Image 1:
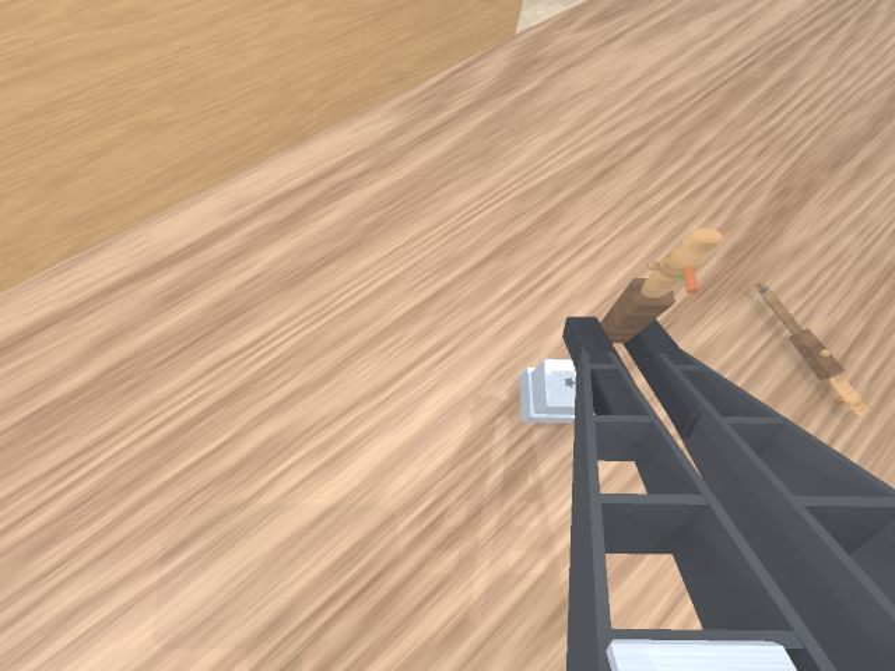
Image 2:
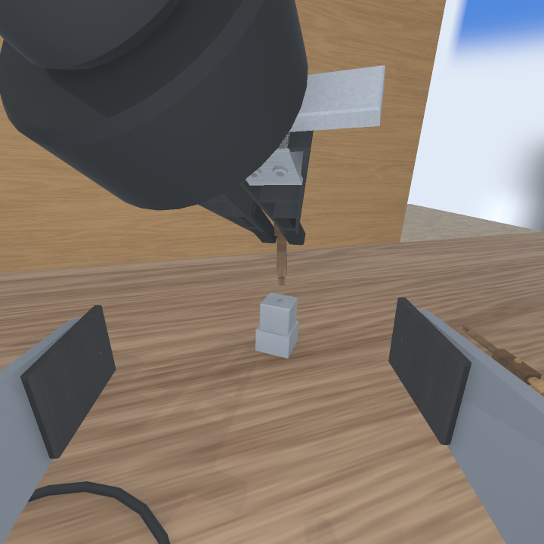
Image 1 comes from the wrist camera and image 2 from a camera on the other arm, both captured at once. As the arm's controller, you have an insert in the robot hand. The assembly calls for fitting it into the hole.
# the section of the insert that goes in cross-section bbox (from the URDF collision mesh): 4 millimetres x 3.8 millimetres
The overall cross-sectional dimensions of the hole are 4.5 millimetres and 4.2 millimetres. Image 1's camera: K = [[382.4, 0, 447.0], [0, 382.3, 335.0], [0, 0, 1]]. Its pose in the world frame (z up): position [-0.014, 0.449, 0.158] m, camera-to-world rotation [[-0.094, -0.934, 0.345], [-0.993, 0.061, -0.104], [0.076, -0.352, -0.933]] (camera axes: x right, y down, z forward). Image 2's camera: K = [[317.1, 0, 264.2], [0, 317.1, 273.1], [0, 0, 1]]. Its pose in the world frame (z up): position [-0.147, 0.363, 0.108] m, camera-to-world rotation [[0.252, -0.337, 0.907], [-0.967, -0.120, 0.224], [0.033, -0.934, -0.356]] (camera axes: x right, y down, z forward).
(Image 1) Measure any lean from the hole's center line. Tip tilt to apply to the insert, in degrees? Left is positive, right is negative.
+4°

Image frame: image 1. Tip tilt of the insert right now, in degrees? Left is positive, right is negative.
-4°

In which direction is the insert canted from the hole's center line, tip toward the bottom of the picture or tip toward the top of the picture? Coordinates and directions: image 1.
down

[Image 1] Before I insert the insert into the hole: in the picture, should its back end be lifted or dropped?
Dropped

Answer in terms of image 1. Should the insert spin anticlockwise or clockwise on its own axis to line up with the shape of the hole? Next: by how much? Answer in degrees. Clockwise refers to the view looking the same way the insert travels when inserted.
Hard to tell from this view: somewhere between 14° clockwise and 16° anticlockwise. I'd look again from closer, or from another side.

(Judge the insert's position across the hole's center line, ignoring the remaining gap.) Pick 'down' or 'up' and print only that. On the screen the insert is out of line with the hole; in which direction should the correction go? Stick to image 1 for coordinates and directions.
down
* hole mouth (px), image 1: [569, 382]
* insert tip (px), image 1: [578, 368]
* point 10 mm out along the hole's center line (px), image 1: [581, 375]
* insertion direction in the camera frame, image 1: [-0.08, 0.35, 0.93]
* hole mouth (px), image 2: [279, 300]
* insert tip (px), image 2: [281, 284]
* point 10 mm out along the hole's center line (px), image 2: [280, 284]
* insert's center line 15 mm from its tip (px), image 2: [281, 258]
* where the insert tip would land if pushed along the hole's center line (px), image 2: [280, 298]
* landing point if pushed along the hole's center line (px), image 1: [568, 374]

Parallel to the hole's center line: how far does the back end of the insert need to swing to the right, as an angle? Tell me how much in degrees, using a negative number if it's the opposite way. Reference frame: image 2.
3

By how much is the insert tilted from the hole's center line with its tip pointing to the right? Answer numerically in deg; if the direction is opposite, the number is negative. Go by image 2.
3

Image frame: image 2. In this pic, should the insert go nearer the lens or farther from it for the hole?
Nearer

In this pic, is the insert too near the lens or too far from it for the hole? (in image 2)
Too far
